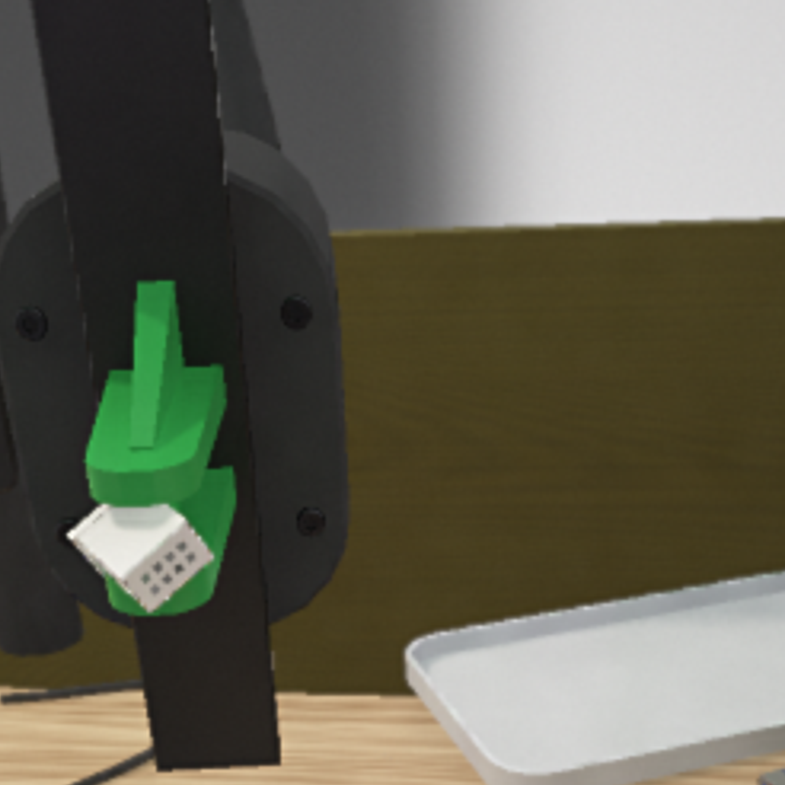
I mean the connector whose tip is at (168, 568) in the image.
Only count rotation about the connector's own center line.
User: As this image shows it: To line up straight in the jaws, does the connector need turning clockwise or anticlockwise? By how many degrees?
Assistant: clockwise, 29.5°
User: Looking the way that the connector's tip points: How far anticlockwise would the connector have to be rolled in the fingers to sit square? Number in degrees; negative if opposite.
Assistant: 29.5
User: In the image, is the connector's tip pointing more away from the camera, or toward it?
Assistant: toward
